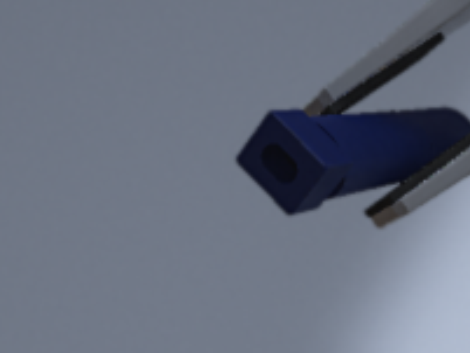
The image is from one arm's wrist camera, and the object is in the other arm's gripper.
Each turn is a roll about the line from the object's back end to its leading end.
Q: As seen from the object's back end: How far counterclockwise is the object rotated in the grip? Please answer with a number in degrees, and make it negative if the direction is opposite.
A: -15
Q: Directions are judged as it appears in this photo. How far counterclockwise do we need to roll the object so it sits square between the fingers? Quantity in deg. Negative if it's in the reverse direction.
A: -15
